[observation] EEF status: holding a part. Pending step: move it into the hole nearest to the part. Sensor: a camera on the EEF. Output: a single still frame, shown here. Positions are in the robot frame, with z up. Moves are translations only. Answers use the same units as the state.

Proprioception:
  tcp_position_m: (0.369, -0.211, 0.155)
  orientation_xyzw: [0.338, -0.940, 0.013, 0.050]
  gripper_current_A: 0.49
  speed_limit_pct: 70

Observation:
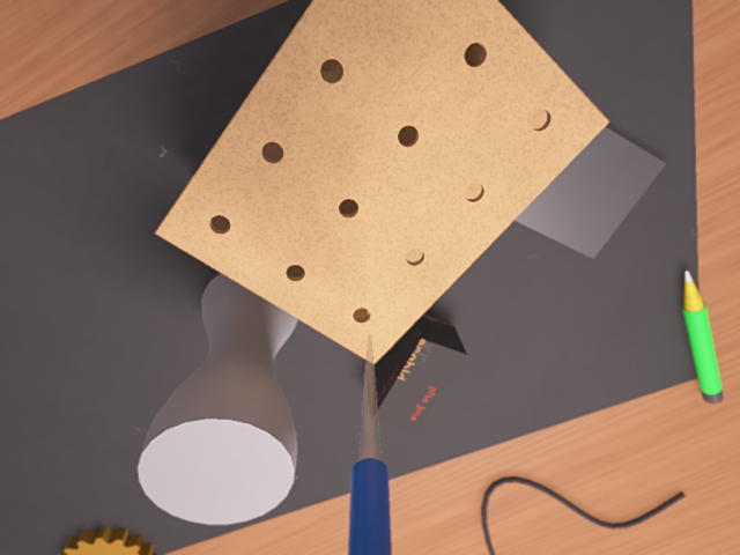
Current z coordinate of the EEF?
0.155
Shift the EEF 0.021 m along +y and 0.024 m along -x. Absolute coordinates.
(0.345, -0.190, 0.155)
